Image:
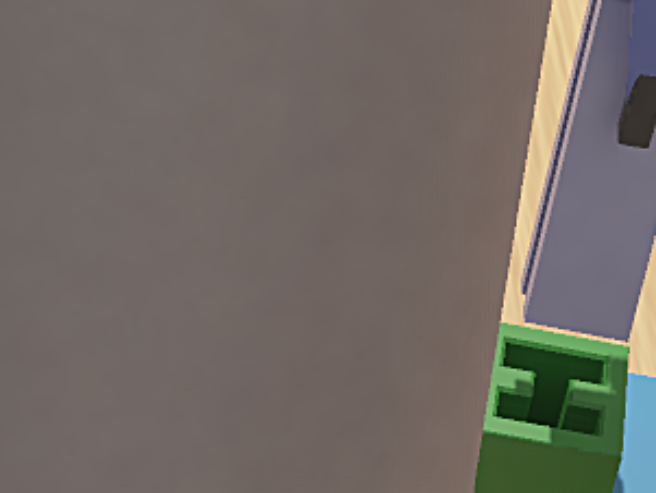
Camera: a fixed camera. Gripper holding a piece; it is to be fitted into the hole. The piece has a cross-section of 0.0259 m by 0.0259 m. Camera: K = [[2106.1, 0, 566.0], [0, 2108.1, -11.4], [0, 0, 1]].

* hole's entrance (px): (552, 385)
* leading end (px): (573, 311)
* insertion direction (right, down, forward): [-0.19, 0.79, 0.58]
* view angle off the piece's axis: 68 degrees
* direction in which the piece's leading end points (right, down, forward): [-0.23, 0.95, 0.23]
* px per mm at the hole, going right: 3.9
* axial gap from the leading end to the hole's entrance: 28.0 mm
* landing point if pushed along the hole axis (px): (552, 388)
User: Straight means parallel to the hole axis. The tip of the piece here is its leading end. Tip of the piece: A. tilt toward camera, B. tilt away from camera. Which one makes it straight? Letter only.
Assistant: B
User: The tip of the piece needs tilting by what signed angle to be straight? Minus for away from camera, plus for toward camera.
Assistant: -22°
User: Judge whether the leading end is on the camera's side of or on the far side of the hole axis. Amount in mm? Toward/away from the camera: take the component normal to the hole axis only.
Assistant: 1.0 mm to the camera's side
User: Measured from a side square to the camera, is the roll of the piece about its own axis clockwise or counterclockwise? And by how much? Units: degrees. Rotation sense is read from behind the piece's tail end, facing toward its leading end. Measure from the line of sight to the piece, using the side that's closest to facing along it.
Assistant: 9 degrees counterclockwise
